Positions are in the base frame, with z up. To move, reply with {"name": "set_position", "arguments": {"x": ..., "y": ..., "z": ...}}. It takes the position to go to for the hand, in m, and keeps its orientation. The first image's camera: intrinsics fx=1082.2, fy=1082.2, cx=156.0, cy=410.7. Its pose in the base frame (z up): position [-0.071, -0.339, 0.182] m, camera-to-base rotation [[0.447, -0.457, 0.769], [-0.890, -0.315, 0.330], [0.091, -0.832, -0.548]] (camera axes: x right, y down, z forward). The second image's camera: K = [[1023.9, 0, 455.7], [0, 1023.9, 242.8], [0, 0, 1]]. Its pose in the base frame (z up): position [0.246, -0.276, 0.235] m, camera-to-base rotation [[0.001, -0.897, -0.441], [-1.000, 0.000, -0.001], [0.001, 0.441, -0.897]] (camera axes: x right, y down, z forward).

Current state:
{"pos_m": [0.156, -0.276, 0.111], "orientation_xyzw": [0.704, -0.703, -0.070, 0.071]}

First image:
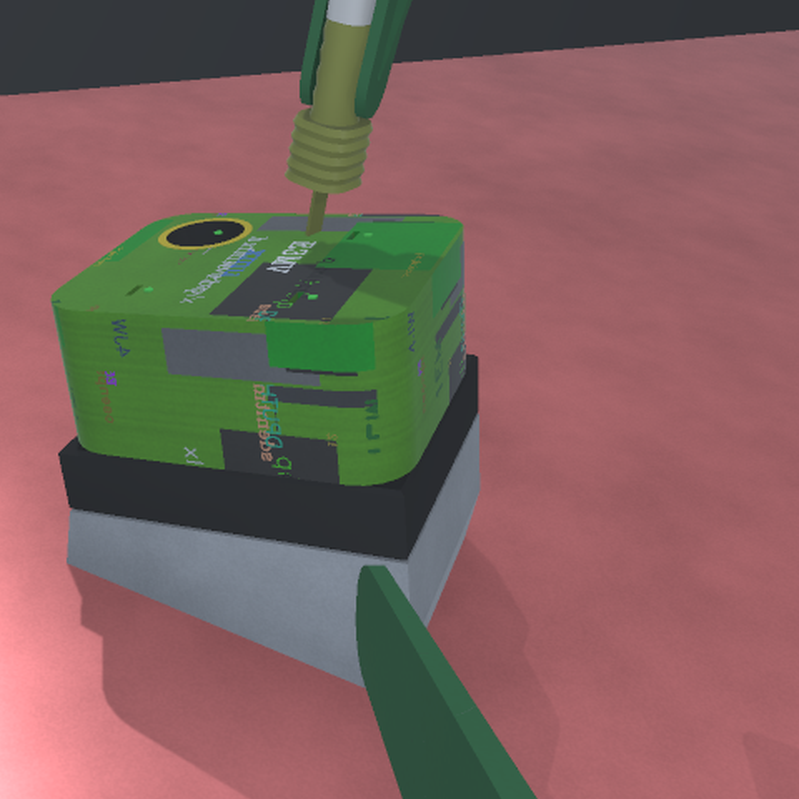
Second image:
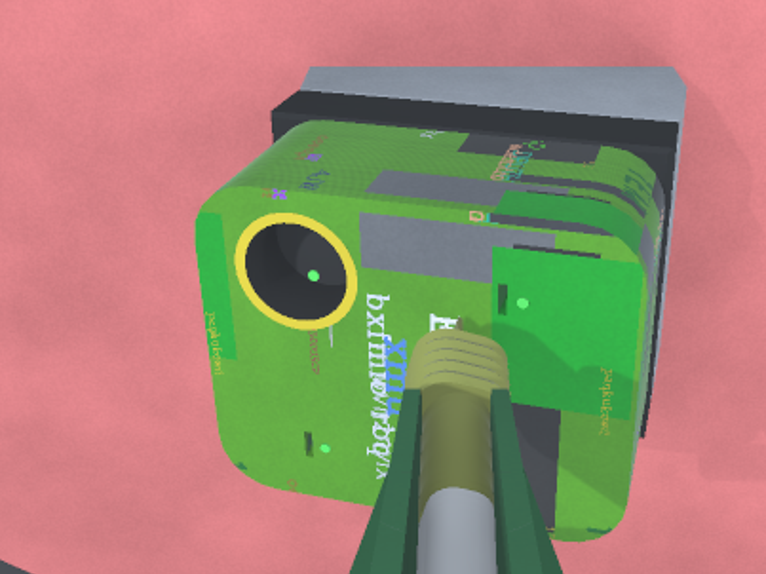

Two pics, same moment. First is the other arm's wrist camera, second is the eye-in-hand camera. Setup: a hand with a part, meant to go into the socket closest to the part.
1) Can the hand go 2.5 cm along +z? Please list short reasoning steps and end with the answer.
Now at [0.156, -0.276, 0.111]
Move by [0.000, 0.000, 0.025]
x: 0.156 + 0.000 = 0.156
y: -0.276 + 0.000 = -0.276
z: 0.111 + 0.025 = 0.136
Final answer: {"name": "set_position", "arguments": {"x": 0.156, "y": -0.276, "z": 0.136}}
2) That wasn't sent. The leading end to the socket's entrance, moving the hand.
{"name": "set_position", "arguments": {"x": 0.162, "y": -0.284, "z": 0.111}}
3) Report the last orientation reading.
[0.704, -0.703, -0.070, 0.071]
